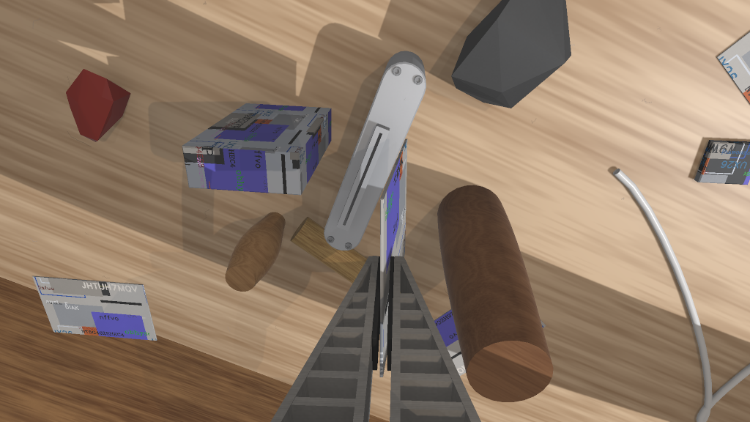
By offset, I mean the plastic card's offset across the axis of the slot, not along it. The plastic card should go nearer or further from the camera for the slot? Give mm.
Further, 5.9 mm.
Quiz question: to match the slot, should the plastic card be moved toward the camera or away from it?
Away from it
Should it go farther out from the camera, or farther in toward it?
Farther out from the camera, 5.9 mm.
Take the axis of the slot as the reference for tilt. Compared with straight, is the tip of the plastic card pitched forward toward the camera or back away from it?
The tip is pitched back away from the camera.
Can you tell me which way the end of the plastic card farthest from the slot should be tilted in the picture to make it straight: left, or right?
Right
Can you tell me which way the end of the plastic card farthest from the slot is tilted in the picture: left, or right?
Left
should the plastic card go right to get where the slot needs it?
no
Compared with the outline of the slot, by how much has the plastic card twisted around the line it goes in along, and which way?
Anticlockwise, 22°.
